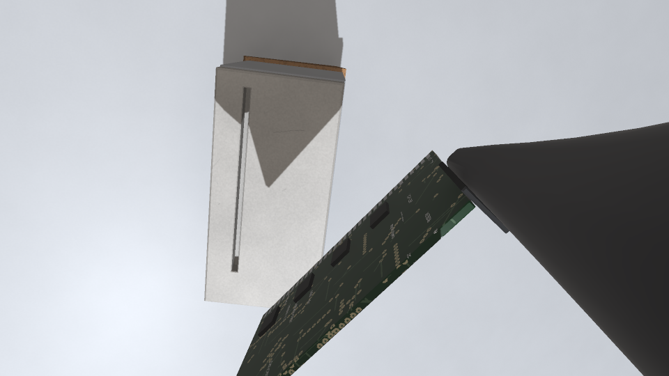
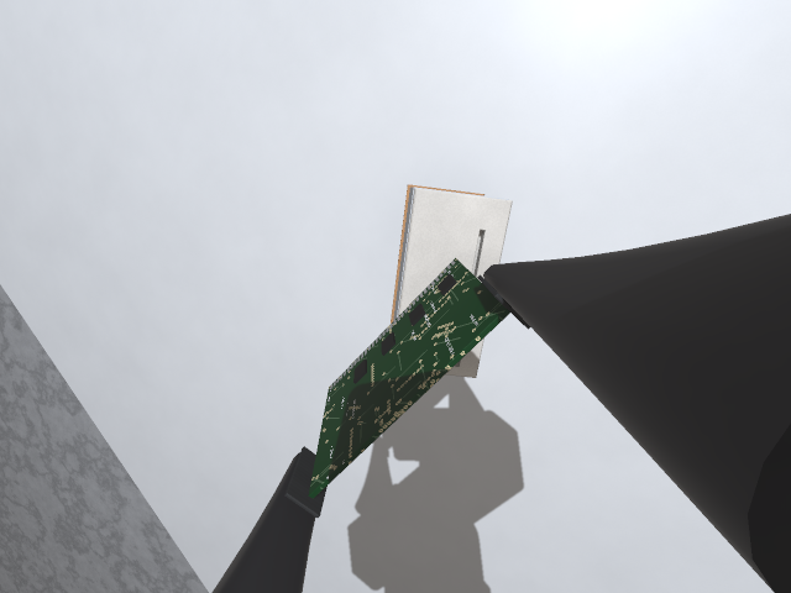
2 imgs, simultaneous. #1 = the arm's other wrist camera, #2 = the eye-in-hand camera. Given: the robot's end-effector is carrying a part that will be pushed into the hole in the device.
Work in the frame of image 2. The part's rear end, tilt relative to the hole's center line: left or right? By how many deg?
right, 4°
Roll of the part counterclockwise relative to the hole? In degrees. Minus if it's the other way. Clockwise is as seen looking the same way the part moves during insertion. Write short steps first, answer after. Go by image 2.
Across its leading end, its midline runs from (332, 385) to (454, 261)
Matched to the hole, that would run from (381, 402) to (402, 237)
So it's rolled about 36° clockwise
Answer: -36
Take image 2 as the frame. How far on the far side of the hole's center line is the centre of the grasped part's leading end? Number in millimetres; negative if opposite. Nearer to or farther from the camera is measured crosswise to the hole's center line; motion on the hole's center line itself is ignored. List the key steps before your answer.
Image 2: leading end at (390, 326), hole at (469, 302)
Image 1: leading end at (344, 239), hole at (240, 184)
Let g be the gap along the axis, d the offset away from image 2's camera, and s the offset to the right in image 2
s ≈ -34.7 mm
In image 2 it looks -7.0 mm out along the axis: 0.35 g + 0.9 d + 0.26 s = -7.0
In image 1 it looks -3.2 mm out along the axis: 0.33 g - 0.59 d + 0.74 s = -3.2
Solving: g = 42.5 mm, d = -14.3 mm
Answer: -14.3
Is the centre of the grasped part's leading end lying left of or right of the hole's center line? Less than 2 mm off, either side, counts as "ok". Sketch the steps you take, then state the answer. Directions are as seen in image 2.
Leading end at (390, 326), hole at (469, 302)
Gap along the axis ≈ 42.1 mm
Pushed straight in, it lands at (392, 294)
Its miss has a component of 71.3 px left
Scale that way ≈ 2.05 px/mm
Offset = 71.3 / 2.05 = 34.8 mm
Answer: left
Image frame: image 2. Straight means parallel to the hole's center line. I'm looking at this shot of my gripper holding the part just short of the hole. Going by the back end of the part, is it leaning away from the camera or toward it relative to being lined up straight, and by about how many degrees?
Away from the camera, 4°
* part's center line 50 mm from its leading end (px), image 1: (329, 333)
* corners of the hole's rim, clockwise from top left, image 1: (243, 89), (250, 90), (237, 270), (231, 269)
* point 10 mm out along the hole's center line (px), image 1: (234, 192)
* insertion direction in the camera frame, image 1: [0.00, -0.28, 0.96]
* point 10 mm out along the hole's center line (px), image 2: (473, 309)
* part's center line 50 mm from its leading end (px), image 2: (402, 409)
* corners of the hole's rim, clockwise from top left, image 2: (479, 231), (485, 231), (459, 366), (455, 365)
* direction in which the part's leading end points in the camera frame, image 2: [-0.08, -0.32, 0.94]
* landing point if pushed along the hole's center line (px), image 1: (341, 195)
